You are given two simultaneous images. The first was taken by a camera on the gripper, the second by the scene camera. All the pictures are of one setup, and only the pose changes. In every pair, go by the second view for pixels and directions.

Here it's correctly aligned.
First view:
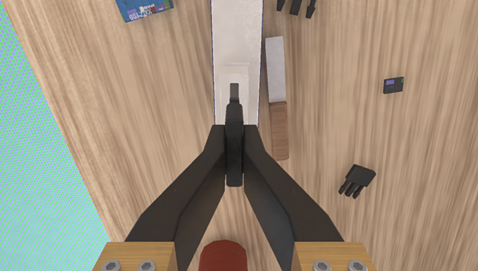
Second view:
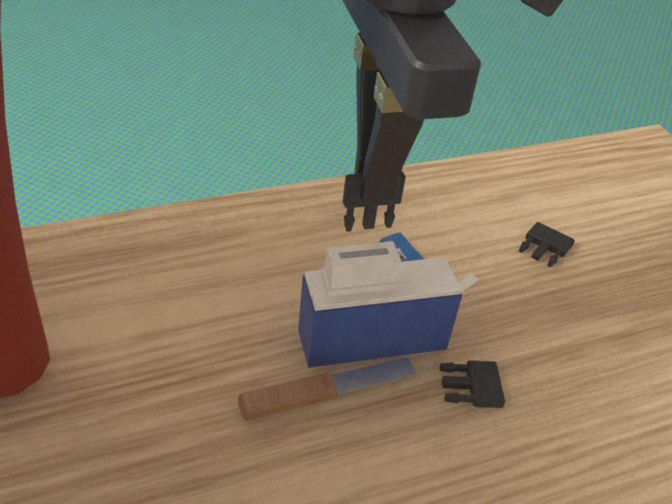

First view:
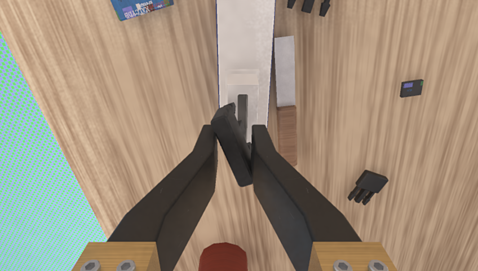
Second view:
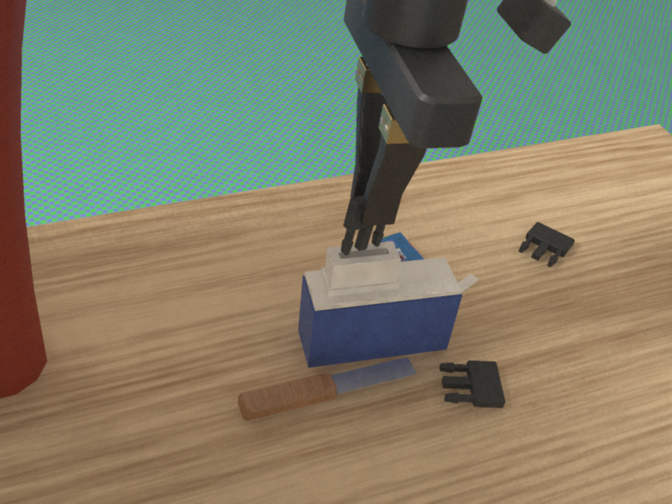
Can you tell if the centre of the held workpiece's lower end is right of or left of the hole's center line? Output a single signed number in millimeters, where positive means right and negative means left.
-3.1

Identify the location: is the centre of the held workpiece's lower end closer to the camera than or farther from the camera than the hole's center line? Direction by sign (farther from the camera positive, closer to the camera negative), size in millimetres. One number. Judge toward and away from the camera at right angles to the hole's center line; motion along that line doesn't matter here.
+1.2

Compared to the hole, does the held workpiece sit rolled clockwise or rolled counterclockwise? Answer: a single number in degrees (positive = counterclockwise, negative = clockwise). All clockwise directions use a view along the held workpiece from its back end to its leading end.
+23

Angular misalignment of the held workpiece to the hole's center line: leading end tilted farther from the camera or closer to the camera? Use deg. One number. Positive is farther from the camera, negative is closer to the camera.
-8
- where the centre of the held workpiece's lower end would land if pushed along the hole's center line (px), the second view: (359, 251)

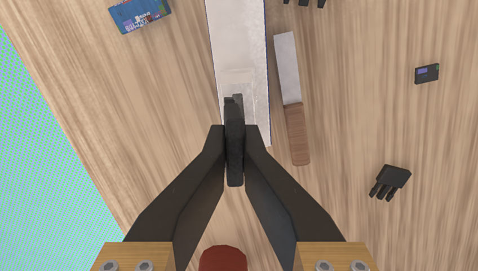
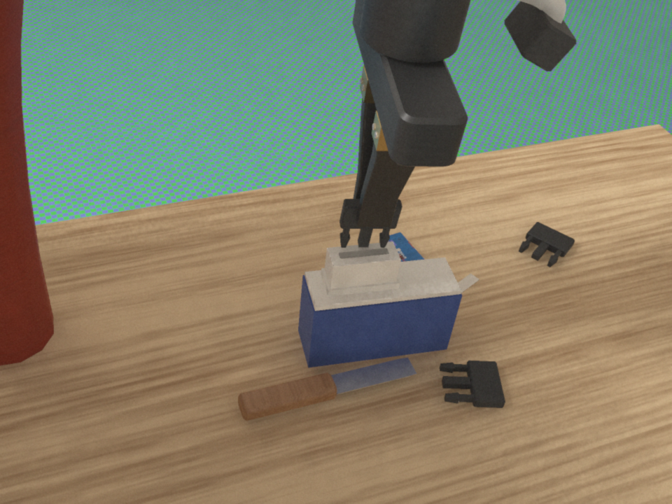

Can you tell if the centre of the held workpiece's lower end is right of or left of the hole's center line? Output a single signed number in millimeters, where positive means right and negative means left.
-1.8

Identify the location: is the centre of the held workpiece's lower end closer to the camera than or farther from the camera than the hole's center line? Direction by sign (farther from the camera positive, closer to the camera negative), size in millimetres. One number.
+7.0

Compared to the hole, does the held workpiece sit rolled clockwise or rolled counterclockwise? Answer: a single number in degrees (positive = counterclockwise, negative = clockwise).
-6

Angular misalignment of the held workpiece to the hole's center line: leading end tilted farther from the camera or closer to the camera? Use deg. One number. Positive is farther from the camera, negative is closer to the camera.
+8
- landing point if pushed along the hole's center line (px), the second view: (362, 246)

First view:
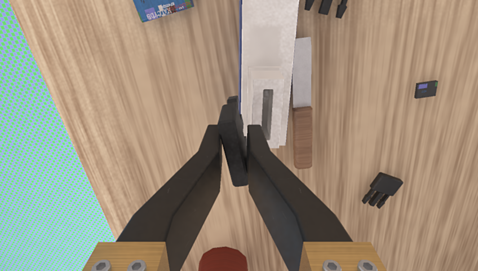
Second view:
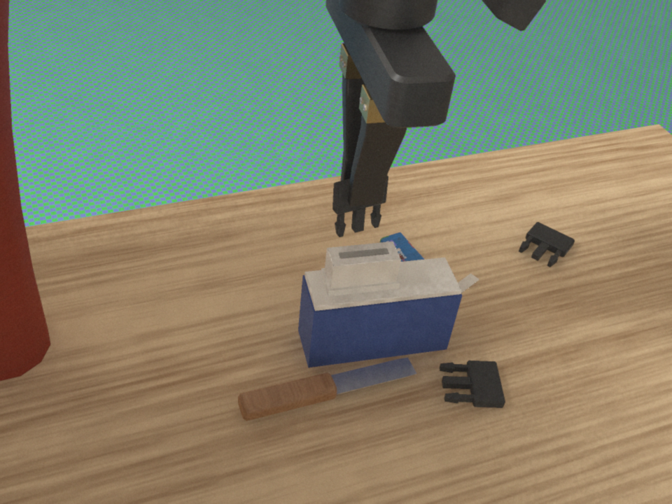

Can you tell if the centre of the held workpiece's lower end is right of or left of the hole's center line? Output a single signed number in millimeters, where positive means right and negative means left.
-7.1

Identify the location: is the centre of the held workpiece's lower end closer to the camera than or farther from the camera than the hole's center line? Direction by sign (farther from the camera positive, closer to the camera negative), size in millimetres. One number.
+18.0

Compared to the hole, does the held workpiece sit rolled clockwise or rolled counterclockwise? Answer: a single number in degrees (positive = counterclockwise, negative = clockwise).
+12

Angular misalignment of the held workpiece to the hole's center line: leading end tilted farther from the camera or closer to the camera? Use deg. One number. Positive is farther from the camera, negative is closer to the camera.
-3
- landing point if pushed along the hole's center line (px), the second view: (356, 235)

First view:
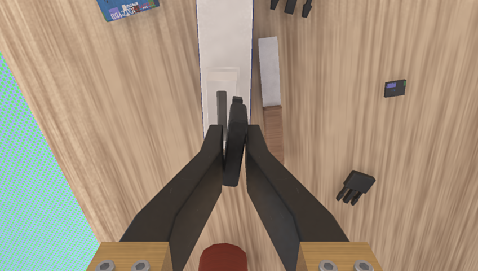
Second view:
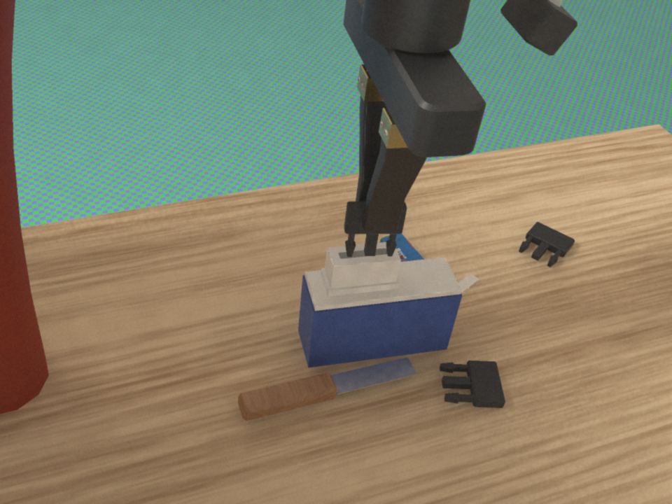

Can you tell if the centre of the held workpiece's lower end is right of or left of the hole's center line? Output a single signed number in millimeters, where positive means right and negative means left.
+3.9

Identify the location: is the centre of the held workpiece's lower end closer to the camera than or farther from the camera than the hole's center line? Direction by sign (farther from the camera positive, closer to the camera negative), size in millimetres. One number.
-7.3

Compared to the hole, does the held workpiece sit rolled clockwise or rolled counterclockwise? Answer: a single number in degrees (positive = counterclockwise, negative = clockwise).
-7

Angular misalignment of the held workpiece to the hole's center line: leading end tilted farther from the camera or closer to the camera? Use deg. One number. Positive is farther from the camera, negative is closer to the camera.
0
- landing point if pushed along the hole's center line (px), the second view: (368, 261)

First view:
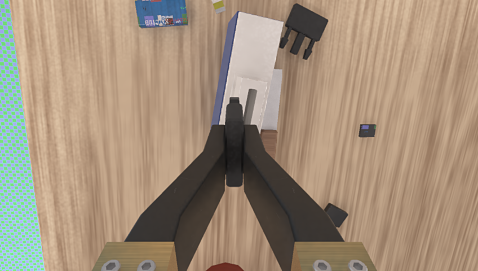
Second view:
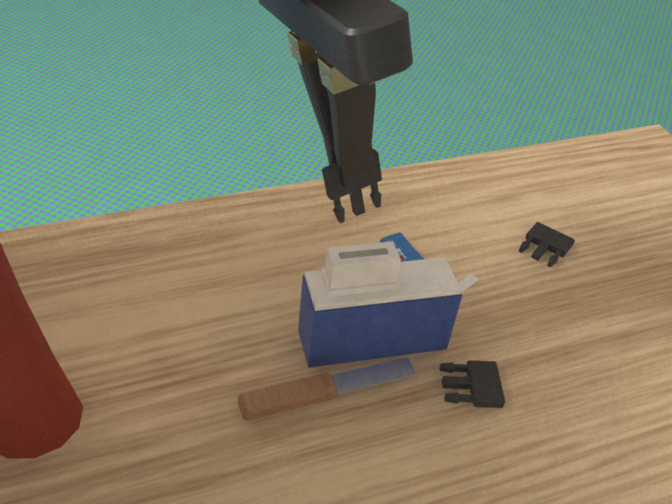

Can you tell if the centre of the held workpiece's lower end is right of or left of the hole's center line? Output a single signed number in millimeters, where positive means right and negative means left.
-7.7

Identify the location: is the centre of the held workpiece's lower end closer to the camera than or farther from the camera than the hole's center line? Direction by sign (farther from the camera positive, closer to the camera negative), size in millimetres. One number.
+12.2

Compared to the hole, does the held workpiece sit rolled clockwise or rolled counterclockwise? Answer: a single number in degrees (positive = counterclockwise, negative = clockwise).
+11

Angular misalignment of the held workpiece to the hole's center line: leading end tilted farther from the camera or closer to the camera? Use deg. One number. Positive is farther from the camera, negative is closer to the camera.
-1
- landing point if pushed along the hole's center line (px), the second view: (355, 240)
